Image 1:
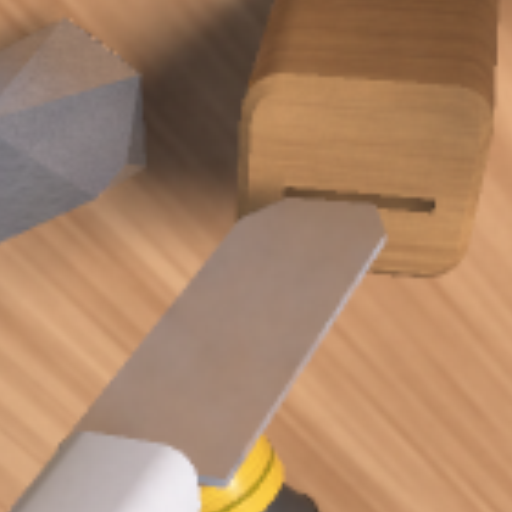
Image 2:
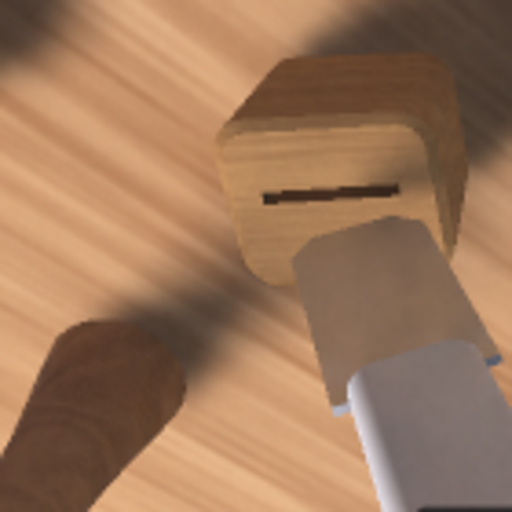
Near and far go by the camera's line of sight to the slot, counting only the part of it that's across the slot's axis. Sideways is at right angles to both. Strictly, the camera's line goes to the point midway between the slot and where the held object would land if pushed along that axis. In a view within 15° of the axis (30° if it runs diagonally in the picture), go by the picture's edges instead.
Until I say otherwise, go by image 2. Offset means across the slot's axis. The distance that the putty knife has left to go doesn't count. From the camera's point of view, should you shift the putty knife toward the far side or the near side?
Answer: The near side
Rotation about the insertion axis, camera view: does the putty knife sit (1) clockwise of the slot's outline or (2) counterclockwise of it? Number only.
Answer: 2
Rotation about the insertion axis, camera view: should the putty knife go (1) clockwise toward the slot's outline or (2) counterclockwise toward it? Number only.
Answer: 1
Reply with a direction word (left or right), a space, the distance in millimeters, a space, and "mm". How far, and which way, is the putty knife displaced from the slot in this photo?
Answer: right 4.9 mm
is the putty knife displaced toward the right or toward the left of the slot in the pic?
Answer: toward the right
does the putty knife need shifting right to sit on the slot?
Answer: no
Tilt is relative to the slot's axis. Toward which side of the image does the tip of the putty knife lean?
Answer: Left
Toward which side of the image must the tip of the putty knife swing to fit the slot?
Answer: Right
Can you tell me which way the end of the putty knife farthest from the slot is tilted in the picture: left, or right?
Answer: Right
